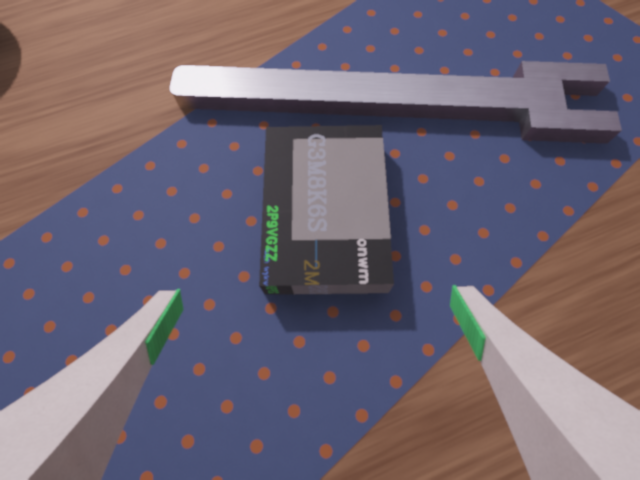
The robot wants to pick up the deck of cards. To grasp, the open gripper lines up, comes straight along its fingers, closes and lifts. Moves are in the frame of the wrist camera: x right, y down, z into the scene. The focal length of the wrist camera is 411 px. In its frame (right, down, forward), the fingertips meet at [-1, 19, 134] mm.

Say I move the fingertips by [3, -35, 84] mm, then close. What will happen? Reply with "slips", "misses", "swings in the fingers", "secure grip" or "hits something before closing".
secure grip
